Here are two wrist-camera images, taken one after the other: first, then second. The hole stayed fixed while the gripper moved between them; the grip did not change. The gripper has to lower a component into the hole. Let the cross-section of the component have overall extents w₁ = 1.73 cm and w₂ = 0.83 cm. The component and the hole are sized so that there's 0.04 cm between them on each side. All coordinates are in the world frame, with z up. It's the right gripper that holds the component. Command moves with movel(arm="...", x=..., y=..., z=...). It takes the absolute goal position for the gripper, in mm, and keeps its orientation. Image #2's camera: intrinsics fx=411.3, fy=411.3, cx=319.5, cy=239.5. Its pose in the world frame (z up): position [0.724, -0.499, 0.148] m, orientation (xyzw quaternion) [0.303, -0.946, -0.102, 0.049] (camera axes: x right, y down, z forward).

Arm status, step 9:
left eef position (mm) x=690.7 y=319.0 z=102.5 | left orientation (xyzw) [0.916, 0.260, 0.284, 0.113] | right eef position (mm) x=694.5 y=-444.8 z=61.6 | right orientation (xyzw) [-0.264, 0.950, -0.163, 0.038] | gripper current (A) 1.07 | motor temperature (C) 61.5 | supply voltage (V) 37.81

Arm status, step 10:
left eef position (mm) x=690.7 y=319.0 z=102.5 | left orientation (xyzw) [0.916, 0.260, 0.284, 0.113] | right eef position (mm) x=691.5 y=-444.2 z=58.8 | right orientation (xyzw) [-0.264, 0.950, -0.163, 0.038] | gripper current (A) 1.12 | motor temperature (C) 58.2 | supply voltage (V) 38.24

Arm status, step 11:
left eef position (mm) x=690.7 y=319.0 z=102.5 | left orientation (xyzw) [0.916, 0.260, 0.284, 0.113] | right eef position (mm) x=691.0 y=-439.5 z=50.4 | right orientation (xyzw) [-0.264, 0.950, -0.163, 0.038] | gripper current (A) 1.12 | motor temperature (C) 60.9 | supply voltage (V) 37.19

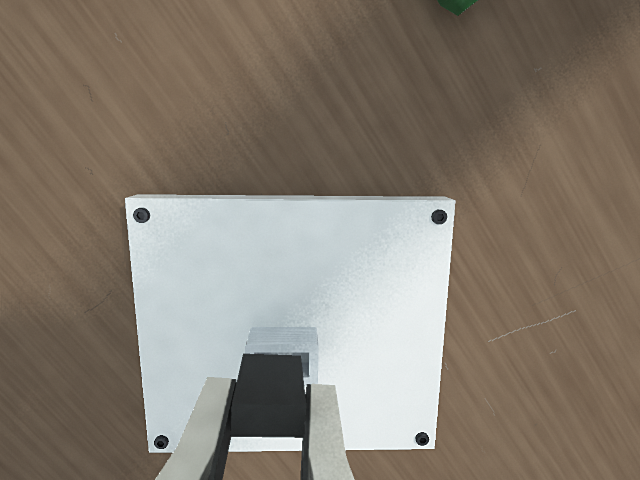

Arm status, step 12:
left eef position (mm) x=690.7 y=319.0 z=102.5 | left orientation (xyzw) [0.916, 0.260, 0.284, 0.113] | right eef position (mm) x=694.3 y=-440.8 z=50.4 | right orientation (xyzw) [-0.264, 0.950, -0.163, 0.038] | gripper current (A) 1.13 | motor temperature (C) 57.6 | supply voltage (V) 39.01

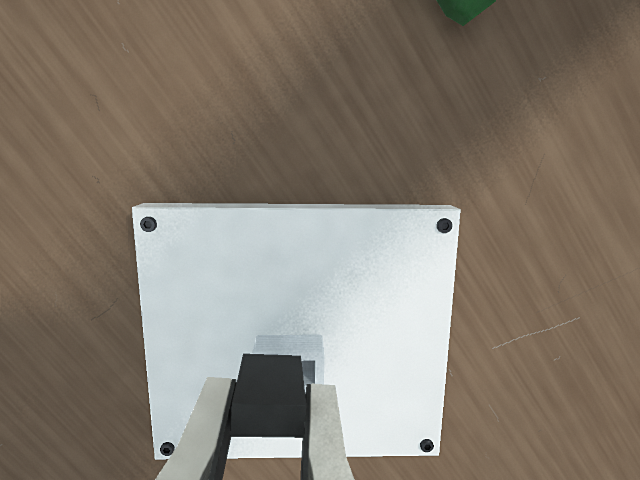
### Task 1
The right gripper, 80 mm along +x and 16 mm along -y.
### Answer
movel(arm="right", x=774.3, y=-456.8, z=50.4)
